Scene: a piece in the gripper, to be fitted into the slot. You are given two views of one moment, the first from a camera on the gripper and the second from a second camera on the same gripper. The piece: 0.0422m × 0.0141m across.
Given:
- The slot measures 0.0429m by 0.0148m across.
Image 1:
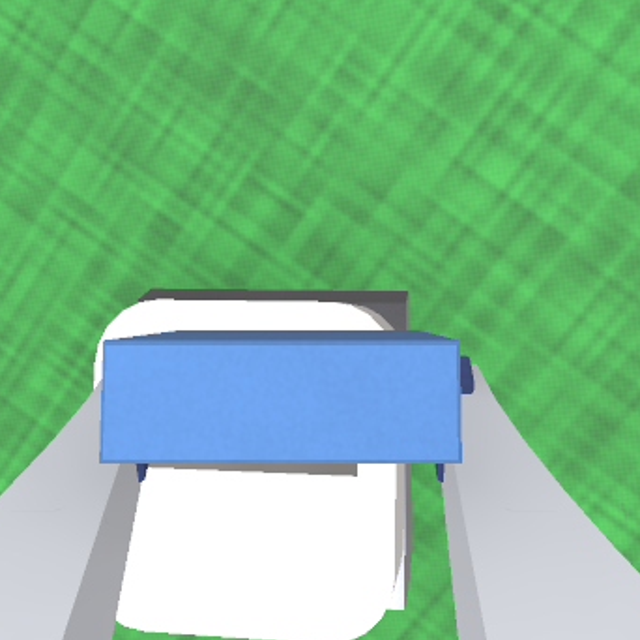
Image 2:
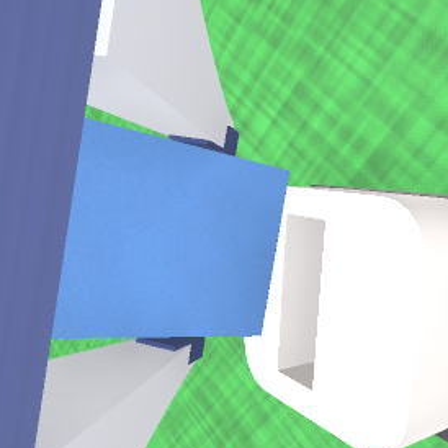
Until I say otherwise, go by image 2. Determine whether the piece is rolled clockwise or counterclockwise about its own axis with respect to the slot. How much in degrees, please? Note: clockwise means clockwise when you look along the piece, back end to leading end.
Counterclockwise, 1 deg

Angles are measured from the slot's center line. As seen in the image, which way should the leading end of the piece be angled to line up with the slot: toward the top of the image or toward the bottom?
top

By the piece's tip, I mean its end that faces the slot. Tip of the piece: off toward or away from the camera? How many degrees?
Away, 3°

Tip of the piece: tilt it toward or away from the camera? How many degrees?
Toward, 3°

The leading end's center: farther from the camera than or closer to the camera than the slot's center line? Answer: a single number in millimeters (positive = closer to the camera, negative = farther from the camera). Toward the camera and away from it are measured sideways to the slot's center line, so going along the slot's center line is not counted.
-8.1

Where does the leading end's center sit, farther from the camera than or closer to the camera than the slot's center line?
Farther
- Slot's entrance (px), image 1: (241, 429)
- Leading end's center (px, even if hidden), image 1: (298, 370)
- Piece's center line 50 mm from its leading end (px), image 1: (283, 397)
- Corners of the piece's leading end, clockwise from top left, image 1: (183, 332), (414, 332), (415, 407), (182, 407)
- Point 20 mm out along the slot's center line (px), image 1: (211, 445)
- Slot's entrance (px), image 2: (299, 300)
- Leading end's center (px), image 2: (260, 250)
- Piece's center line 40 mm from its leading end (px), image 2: (111, 231)
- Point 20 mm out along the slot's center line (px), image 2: (232, 309)
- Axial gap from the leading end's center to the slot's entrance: 5.0 mm
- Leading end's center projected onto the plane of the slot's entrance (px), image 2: (275, 249)
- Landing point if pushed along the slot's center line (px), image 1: (303, 368)
